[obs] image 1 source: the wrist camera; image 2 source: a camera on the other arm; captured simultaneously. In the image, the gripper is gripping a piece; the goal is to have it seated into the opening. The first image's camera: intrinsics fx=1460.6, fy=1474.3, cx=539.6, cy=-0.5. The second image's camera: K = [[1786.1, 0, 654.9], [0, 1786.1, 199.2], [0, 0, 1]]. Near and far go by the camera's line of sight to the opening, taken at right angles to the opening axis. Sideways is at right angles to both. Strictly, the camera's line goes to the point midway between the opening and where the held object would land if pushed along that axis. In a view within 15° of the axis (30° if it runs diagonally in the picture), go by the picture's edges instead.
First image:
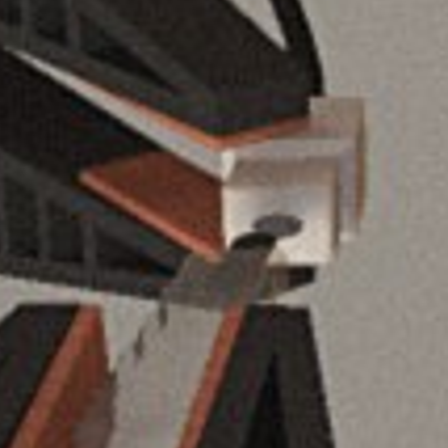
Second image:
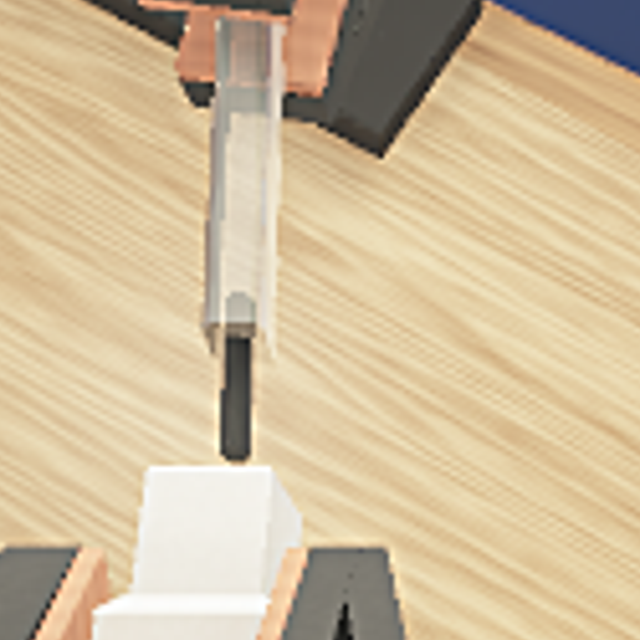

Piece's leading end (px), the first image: (255, 241)
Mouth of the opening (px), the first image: (278, 227)
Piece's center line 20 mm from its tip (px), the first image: (203, 329)
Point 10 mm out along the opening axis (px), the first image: (263, 272)
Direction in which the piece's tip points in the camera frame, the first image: [0.02, -0.20, 0.98]
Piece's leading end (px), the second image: (234, 454)
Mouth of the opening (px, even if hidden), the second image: (228, 489)
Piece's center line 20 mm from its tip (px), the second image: (245, 169)
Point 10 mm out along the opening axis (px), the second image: (244, 345)
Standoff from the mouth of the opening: 2 mm
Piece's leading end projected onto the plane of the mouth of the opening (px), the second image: (231, 479)
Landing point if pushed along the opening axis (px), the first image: (257, 233)

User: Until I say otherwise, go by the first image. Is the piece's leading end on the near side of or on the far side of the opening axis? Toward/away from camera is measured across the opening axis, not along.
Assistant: Far side

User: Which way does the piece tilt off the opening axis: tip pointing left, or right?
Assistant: Right

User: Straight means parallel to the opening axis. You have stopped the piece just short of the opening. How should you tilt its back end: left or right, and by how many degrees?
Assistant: Right, 4°

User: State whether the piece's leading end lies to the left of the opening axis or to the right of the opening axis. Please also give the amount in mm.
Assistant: 2 mm left

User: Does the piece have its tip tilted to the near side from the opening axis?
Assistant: No

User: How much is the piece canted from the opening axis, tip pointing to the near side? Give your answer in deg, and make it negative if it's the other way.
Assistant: -2

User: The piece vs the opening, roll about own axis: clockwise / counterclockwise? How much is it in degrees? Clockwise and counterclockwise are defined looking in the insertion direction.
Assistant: 5° counterclockwise
